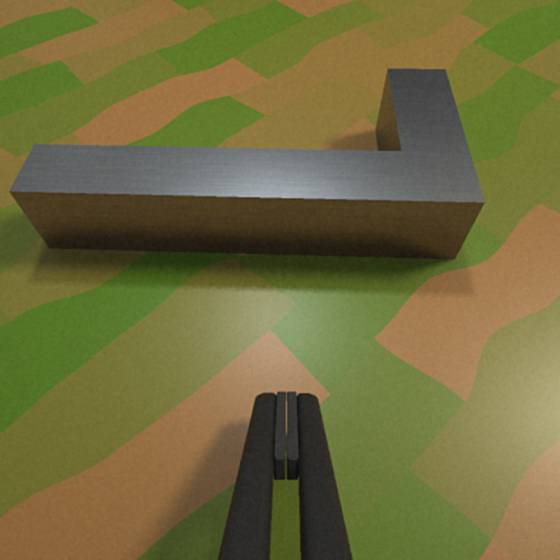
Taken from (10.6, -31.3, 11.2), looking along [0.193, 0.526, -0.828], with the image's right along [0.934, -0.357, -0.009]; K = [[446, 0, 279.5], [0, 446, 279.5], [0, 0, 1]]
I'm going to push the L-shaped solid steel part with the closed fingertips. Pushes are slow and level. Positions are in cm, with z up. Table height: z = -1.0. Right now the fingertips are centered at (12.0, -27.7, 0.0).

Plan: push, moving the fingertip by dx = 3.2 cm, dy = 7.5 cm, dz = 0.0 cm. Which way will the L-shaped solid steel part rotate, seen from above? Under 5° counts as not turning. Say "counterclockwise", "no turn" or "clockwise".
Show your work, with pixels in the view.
The push goes from (286, 400) to (293, 179).
In the view, it goes mostly up.
The center of mass is at (294, 185). Projected to the push's height, it's at (294, 193).
The push's line passes through the center of mass.
Pushing up, through the center of mass, slides it with almost no turn.
Answer: no turn

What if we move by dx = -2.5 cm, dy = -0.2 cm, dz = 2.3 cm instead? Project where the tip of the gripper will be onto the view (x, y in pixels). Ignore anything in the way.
(173, 413)
